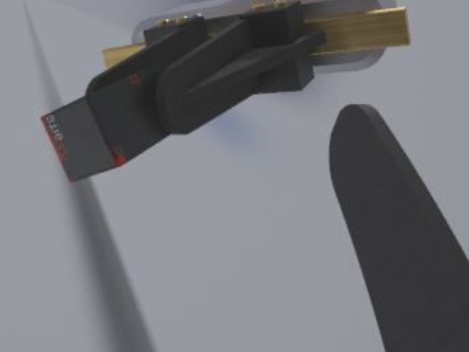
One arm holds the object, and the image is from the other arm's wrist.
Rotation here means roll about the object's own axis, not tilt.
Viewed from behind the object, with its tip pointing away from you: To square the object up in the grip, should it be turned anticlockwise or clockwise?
anticlockwise

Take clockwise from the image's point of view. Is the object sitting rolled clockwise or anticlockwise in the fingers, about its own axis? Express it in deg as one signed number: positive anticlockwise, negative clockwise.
+15

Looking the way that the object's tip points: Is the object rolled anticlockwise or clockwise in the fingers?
clockwise
